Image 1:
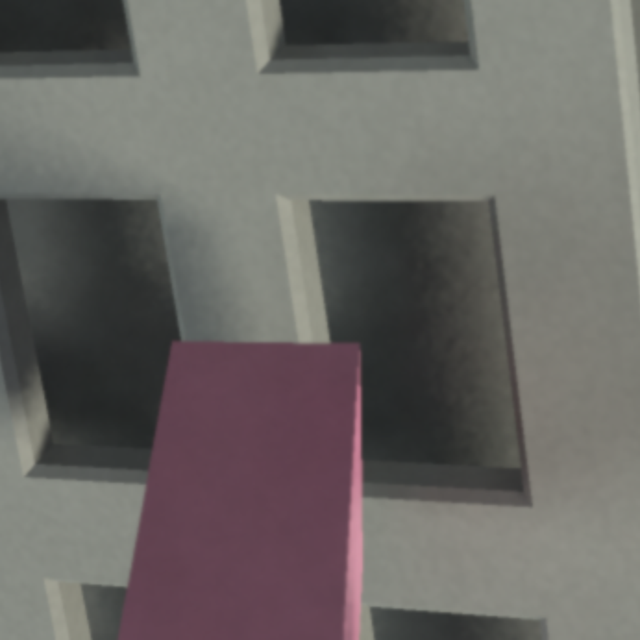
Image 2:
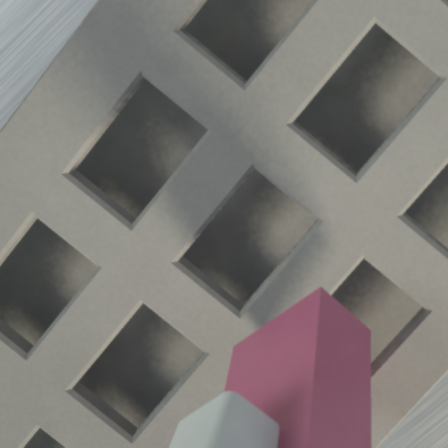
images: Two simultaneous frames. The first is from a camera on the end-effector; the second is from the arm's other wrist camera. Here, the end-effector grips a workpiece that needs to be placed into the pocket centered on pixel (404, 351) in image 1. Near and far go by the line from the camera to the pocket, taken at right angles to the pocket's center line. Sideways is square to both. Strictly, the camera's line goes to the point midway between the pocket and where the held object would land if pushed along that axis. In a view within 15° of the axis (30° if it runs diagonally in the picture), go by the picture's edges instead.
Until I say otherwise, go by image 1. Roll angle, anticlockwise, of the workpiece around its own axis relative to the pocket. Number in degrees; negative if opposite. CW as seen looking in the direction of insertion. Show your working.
Across its tip, its midline runs from (196, 445) to (347, 447)
Matched to the pocket, that would run from (198, 454) to (346, 438)
So it's rolled about 10° clockwise
Answer: -10
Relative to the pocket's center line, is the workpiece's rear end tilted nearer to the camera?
No
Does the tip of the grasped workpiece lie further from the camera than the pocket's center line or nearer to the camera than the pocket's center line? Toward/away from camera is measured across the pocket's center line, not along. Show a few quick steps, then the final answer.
Image 1: tip at (272, 446), pocket at (404, 351)
Image 2: tip at (301, 334), pocket at (354, 330)
Let g be the gap along the axis, d the offset away from image 1's camera, and s the offset to the right in image 1
s ≈ -3.7 mm
In image 1 it looks 9.9 mm out along the axis: 0.55 g + 0.84 d + 0.02 s = 9.9
In image 2 it looks -8.3 mm across the axis (right is positive): -0.94 d + 0.34 s = -8.3
Solving: g = 6.7 mm, d = 7.5 mm
Answer: Further
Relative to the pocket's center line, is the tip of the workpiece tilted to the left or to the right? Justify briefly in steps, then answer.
Tip at (272, 446)
10 mm back along its center line: (259, 562)
If it were straight, that would be at (212, 530)
The difference has a component of 57.0 px to the right
At about 16.5 px/mm, that's 57.0 / 16.5 = 3.5 mm
Its rear end leans asin(3.5 / 10) = 20° that way, so its tip points to the left
Answer: Left
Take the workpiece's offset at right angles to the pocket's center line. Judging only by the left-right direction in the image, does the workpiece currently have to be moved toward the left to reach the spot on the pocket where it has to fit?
No
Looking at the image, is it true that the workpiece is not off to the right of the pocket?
Yes
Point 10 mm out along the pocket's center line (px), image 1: (356, 426)
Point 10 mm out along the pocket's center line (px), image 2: (351, 356)
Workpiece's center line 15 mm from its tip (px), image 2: (294, 407)
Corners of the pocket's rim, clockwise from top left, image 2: (363, 259), (426, 311), (345, 399), (284, 349)
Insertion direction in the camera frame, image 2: [0.06, -0.16, 0.98]
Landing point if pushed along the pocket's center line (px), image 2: (306, 318)
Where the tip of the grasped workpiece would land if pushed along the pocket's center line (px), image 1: (307, 396)
